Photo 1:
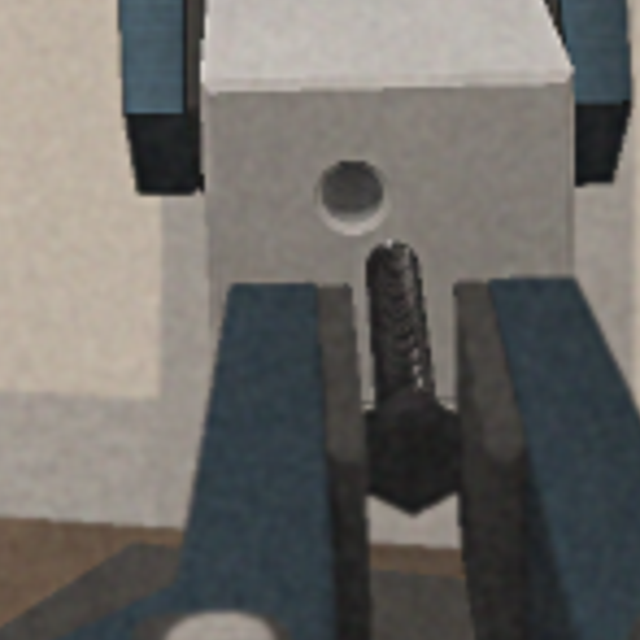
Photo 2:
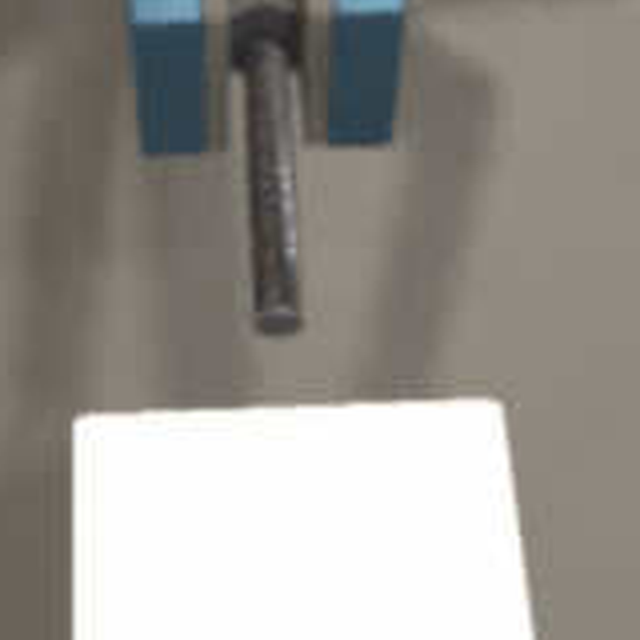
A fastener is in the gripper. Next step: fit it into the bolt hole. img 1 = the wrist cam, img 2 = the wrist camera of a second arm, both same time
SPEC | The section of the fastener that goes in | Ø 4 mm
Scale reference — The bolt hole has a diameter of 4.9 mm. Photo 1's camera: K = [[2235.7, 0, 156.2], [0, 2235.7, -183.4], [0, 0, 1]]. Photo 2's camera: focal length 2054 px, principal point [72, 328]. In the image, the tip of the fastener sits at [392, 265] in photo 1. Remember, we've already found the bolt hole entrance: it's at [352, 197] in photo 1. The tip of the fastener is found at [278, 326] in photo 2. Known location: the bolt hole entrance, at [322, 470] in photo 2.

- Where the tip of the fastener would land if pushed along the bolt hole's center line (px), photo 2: [289, 473]
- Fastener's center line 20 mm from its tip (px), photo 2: [268, 121]
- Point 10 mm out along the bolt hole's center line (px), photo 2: [312, 354]
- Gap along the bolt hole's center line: 12.9 mm
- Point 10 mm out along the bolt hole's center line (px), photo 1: [357, 247]
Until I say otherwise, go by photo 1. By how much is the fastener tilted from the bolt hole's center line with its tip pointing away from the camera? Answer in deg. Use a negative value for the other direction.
0
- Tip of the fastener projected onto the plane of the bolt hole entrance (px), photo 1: [383, 200]
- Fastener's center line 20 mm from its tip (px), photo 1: [404, 389]
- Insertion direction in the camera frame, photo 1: [0.05, -0.20, 0.98]
